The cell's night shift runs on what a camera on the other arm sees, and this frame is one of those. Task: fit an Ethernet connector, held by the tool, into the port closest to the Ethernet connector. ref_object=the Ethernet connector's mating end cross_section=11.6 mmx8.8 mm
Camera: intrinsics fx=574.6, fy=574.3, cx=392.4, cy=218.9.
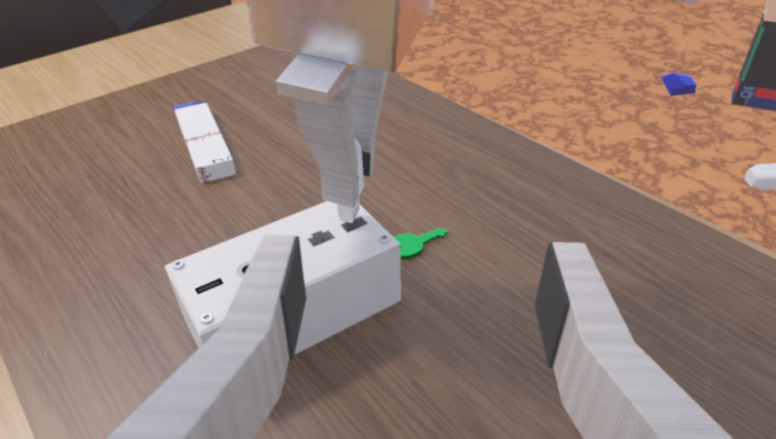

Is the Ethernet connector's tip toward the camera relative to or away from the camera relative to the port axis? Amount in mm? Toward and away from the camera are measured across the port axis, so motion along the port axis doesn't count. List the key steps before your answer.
Tip at (350, 215), port at (354, 224)
Gap along the axis ≈ 3.3 mm
Pushed straight in, it lands at (350, 220)
Its miss has a component of 4.5 px away from the camera
Scale that way ≈ 1.24 px/mm
Offset = 4.5 / 1.24 = 3.6 mm
Answer: Away, 3.6 mm
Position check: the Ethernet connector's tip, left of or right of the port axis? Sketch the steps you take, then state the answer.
Tip at (350, 215), port at (354, 224)
Gap along the axis ≈ 3.3 mm
Pushed straight in, it lands at (350, 220)
Its miss has a component of 3.7 px left
Scale that way ≈ 1.95 px/mm
Offset = 3.7 / 1.95 = 1.9 mm
Answer: Left
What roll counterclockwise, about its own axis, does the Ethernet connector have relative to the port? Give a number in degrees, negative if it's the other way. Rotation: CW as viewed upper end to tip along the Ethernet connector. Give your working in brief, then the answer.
Across its tip, its midline runs from (342, 213) to (358, 216)
Matched to the port, that would run from (345, 210) to (354, 219)
So it's rolled about 40° counterclockwise
Answer: 40
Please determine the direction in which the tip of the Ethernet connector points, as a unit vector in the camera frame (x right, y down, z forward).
[0.02, 0.78, 0.63]
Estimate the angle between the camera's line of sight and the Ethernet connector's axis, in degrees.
52°
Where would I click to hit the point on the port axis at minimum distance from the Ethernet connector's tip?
(354, 219)
